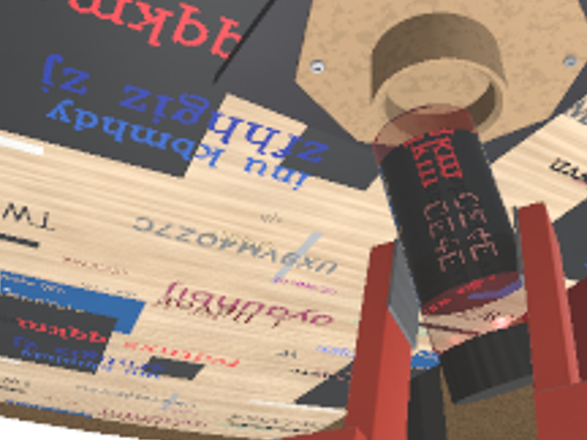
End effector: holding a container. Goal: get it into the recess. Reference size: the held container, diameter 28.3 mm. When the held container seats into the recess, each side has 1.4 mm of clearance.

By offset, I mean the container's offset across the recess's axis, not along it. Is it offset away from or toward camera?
Away
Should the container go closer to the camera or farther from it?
Closer
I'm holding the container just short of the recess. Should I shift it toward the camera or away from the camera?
I should shift it toward the camera.
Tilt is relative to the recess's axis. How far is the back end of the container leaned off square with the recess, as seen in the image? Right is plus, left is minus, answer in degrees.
11°
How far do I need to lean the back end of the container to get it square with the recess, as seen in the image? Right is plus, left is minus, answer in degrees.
-11°
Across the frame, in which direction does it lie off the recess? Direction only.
left
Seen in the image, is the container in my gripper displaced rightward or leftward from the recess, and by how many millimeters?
Leftward, 6 mm
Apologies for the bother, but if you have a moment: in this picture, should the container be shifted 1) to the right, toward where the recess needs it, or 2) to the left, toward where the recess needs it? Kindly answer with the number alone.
1
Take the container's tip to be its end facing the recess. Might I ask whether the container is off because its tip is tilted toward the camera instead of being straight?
Yes
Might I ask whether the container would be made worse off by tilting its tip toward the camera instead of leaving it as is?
Yes
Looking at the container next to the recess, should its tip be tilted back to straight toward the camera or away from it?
Its tip should be tilted back away from the camera.
